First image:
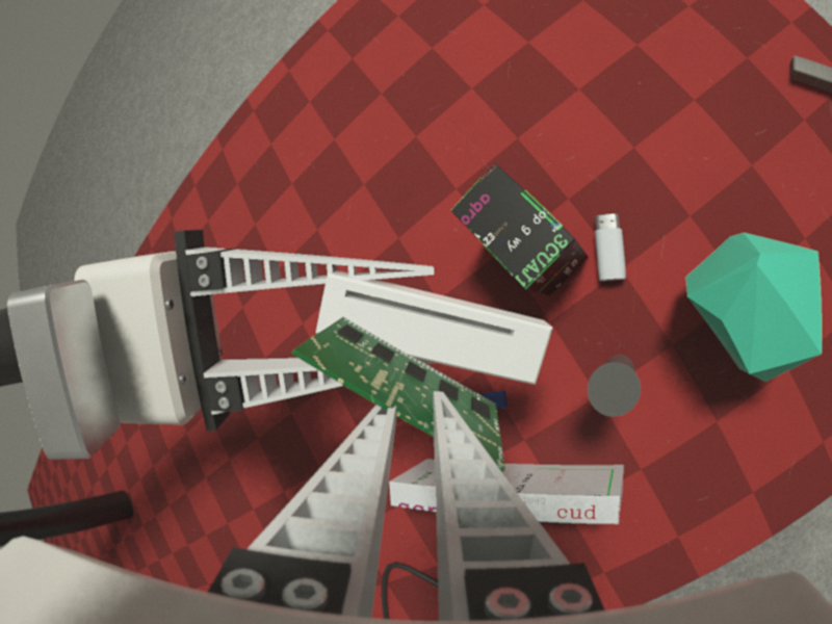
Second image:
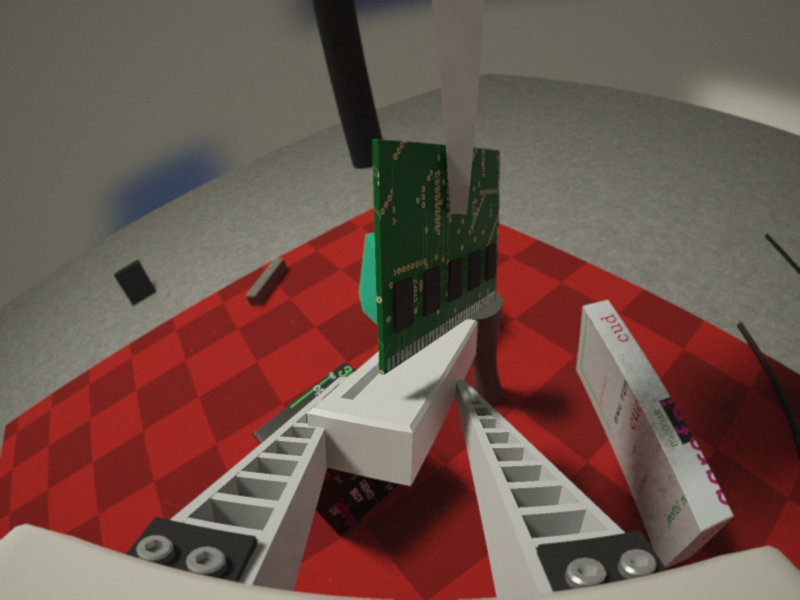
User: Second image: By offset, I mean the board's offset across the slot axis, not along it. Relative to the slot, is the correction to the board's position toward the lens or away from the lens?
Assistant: Away from the lens
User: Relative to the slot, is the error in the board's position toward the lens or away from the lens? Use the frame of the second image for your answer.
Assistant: Toward the lens
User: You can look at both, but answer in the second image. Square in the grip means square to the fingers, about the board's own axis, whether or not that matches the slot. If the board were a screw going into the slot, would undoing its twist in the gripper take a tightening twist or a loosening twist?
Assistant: It would take a loosening twist of 27 degrees.
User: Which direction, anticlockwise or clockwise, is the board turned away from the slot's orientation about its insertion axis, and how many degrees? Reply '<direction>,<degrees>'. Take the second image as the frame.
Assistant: clockwise,16
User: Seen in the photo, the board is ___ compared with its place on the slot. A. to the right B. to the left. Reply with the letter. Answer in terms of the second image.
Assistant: A
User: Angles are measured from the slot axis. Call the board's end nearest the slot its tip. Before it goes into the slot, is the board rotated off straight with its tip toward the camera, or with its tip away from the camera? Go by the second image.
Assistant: It's rotated with its tip away from the camera.
